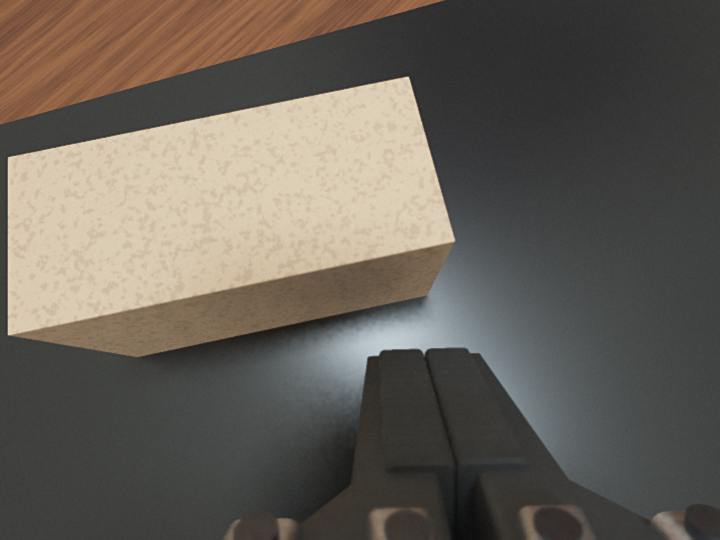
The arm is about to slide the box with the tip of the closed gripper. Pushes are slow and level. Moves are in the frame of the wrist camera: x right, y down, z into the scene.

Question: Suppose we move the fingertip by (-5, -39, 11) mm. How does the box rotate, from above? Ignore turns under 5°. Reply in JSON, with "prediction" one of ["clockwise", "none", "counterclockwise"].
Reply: {"prediction": "counterclockwise"}

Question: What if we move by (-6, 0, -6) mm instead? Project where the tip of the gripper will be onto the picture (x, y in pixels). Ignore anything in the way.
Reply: (396, 413)

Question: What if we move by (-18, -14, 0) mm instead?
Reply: (338, 337)

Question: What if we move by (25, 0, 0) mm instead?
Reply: (543, 404)
